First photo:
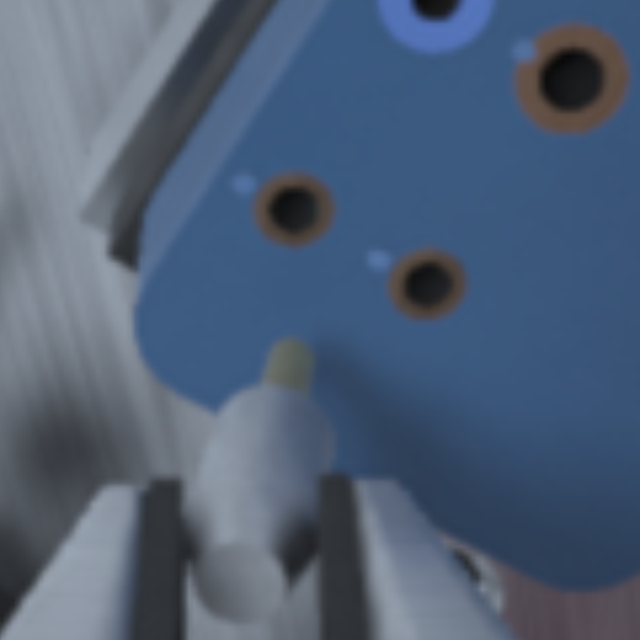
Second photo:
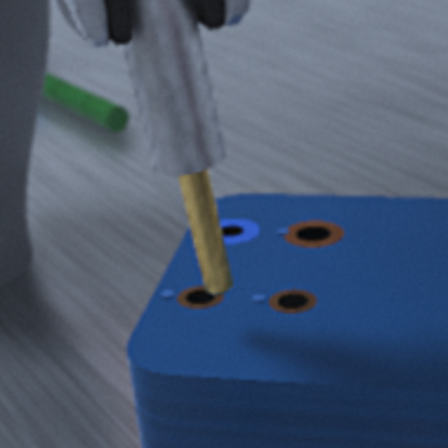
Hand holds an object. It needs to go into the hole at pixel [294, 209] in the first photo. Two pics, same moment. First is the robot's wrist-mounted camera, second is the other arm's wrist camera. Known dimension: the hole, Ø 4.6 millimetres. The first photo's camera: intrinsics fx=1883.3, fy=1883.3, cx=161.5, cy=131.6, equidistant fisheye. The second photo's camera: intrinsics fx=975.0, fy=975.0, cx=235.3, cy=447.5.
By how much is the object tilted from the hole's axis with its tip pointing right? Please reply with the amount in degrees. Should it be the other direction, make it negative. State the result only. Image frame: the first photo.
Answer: +6
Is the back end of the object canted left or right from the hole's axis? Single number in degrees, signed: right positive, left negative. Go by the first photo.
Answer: -6
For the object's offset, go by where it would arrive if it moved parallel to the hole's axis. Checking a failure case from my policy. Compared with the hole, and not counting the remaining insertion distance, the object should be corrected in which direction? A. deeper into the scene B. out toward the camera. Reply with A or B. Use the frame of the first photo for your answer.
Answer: B
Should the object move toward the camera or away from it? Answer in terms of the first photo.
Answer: toward
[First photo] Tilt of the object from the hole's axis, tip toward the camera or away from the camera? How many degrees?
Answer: Away, 7°
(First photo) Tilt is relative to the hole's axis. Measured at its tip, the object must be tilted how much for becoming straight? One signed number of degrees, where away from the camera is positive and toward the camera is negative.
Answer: -7°
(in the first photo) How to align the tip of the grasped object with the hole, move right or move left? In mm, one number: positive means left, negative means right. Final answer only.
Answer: -1.0
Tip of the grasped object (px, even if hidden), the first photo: [292, 357]
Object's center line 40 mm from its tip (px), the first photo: [241, 572]
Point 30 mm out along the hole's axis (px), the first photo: [306, 373]
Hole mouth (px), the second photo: [200, 297]
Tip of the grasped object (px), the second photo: [220, 290]
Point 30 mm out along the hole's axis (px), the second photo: [181, 94]
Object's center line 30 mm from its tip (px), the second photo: [167, 65]
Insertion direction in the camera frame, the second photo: [0.06, 0.79, 0.61]
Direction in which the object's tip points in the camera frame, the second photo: [0.20, 0.81, 0.54]
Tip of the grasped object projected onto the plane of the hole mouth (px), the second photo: [223, 331]
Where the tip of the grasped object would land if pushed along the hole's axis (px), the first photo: [290, 323]
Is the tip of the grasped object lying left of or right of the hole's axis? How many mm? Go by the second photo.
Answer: Right, 2.9 mm
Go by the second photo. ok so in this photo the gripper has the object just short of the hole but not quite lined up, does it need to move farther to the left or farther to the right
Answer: farther to the left
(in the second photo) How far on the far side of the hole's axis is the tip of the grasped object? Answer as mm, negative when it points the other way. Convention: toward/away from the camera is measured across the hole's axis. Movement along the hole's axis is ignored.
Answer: -10.6
